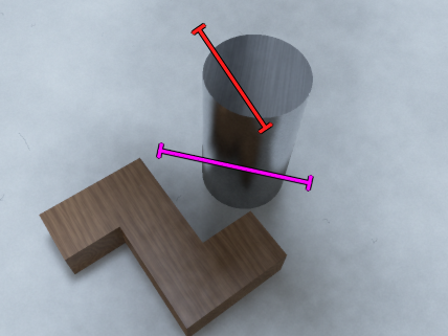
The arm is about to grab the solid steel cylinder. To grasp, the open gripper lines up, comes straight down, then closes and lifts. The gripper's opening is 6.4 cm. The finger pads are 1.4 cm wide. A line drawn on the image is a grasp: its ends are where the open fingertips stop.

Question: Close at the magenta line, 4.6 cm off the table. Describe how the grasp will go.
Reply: It slips out as the fingers close.
